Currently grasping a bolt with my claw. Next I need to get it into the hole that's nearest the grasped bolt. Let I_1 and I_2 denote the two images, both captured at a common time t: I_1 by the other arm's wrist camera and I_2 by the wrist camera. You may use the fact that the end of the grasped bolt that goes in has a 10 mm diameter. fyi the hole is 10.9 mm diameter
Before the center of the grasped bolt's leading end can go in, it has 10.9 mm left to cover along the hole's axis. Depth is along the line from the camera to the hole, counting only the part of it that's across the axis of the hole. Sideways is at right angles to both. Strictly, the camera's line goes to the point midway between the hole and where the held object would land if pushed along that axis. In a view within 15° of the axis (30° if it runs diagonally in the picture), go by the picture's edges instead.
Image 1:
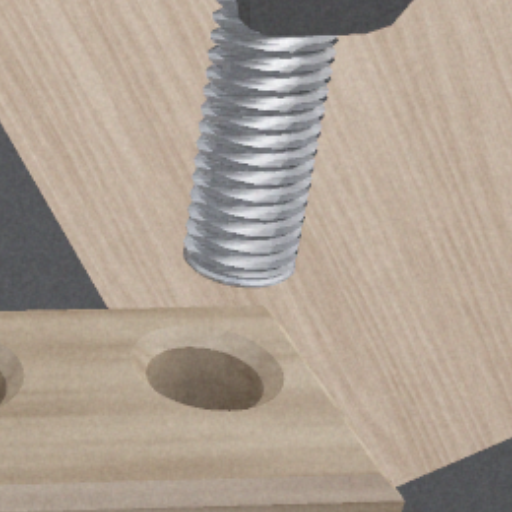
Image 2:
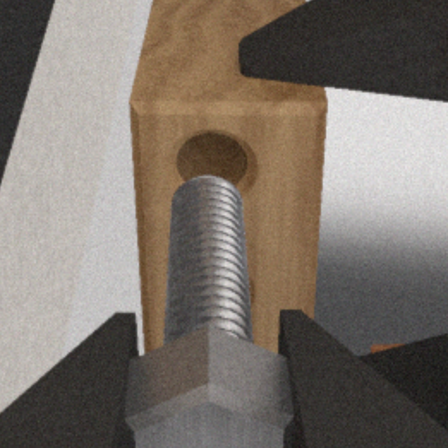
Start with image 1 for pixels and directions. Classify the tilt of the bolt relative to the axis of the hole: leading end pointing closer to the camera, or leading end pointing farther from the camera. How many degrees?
2 degrees farther
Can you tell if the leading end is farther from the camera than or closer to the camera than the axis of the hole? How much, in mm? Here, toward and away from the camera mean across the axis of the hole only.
1.0 mm farther
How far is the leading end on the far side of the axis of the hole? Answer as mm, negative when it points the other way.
1.0
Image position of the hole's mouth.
(205, 365)
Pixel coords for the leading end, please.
(237, 261)
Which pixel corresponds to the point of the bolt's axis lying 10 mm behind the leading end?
(253, 160)
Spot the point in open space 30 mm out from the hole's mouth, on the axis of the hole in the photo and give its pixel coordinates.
(248, 58)
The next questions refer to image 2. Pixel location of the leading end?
(206, 203)
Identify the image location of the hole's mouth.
(211, 169)
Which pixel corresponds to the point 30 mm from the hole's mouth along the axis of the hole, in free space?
(205, 313)
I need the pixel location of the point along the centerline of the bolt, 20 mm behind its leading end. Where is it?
(207, 308)
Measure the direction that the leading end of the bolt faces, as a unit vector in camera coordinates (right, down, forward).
[-0.02, -0.45, 0.89]
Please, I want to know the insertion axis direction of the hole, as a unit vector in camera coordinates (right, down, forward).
[0.01, -0.45, 0.89]
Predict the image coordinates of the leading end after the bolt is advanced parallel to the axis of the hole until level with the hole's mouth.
(208, 159)
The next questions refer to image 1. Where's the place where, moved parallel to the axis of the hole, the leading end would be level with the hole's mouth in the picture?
(222, 362)
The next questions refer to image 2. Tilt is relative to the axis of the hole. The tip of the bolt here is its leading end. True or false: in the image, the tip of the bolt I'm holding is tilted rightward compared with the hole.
False
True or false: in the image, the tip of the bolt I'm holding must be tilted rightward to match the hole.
True
